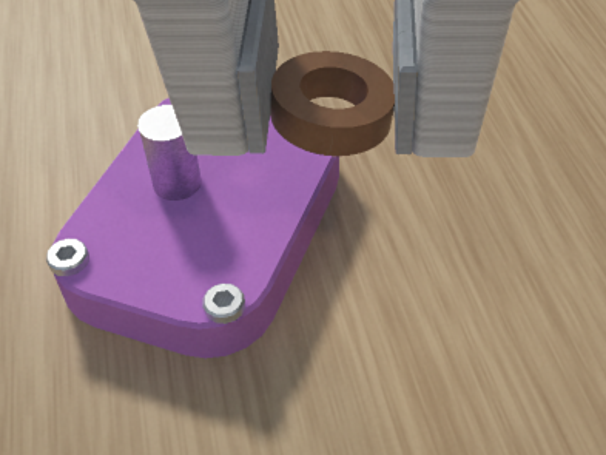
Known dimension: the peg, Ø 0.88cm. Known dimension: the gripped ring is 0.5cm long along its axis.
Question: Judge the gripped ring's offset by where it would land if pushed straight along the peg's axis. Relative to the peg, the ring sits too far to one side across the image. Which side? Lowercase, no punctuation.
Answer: right
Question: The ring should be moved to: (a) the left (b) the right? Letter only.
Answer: a
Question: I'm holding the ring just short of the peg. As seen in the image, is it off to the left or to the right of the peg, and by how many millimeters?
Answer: To the right, 25.4 mm
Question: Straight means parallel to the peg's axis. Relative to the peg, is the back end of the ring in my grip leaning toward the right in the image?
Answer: Yes
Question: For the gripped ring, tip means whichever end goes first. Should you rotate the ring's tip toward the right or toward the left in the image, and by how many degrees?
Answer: Toward the right, 5°
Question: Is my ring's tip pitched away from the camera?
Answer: No.
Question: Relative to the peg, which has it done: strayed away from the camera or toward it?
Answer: toward
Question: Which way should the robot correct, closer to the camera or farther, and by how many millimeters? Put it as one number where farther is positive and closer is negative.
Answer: +20.4 mm
